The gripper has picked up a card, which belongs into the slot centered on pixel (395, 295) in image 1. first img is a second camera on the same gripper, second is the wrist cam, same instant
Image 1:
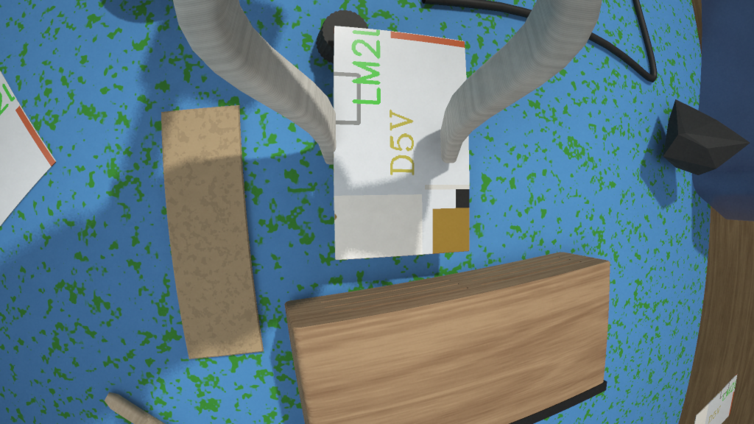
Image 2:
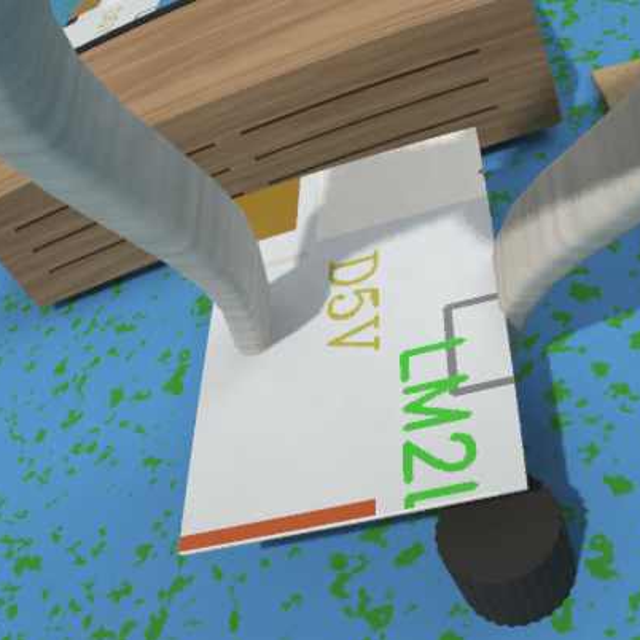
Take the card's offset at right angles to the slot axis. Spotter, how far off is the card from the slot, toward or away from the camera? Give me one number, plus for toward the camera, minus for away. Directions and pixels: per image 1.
-1.6 mm
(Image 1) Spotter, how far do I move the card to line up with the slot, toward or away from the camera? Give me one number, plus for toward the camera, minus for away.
+1.6 mm
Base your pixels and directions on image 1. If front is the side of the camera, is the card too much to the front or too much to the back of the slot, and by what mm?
Too much to the back, 1.6 mm.
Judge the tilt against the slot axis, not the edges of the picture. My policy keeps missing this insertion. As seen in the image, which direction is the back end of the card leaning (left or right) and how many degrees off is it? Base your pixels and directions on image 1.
Right, 4 degrees
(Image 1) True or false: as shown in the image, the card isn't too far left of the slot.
True
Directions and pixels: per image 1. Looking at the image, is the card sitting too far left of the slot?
No
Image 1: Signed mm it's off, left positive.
-5.4 mm
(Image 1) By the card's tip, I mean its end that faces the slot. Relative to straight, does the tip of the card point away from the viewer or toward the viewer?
toward
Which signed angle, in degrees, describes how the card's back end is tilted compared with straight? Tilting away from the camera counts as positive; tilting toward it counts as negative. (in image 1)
+2°
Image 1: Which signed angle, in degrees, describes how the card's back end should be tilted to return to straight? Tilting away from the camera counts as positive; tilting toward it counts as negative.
-2°
